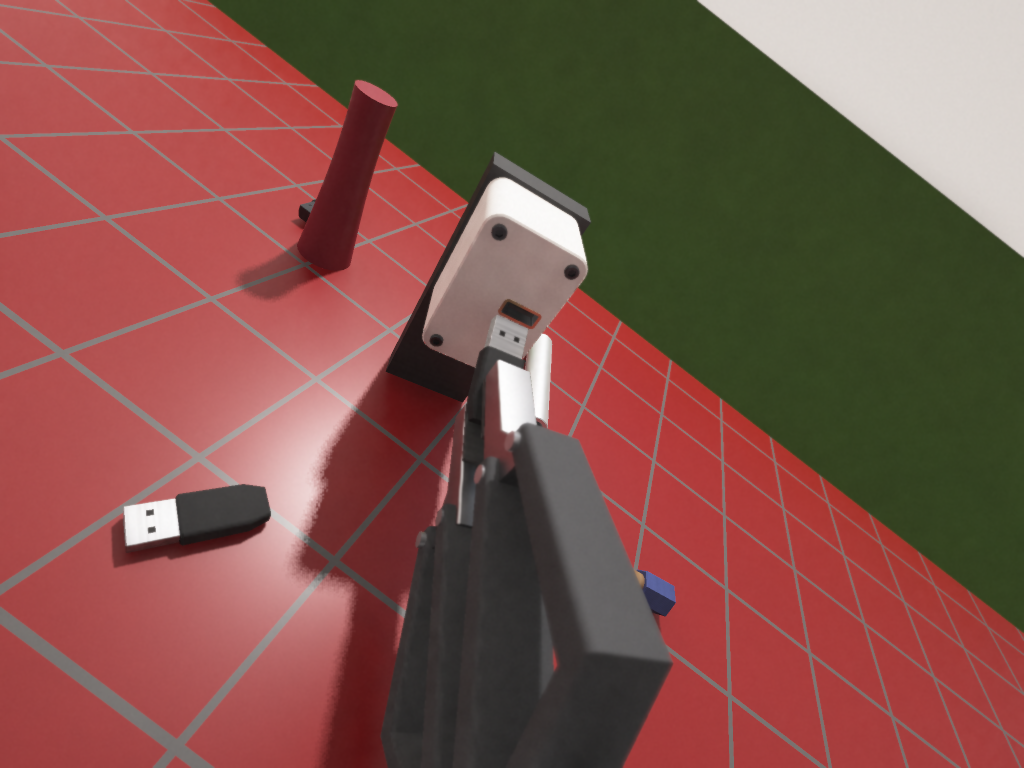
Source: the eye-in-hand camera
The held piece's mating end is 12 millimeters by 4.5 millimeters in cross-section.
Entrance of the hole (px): (519, 314)
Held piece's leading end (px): (510, 323)
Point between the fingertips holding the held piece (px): (491, 396)
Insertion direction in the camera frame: [0.01, -0.68, 0.74]
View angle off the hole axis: 34°
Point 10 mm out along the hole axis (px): (520, 331)
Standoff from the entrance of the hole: 8 mm
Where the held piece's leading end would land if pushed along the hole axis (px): (510, 309)
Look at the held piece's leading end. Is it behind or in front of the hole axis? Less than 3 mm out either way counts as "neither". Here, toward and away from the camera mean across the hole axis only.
neither
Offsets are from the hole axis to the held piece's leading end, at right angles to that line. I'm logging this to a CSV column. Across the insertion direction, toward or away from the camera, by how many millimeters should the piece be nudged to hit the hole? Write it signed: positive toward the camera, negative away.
-2
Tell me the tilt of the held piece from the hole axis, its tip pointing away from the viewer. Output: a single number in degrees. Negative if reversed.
-26
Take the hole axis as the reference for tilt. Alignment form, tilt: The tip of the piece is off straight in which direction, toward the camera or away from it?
The tip is off straight by 26° toward the camera.
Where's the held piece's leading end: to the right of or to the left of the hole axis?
Left
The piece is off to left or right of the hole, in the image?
Left
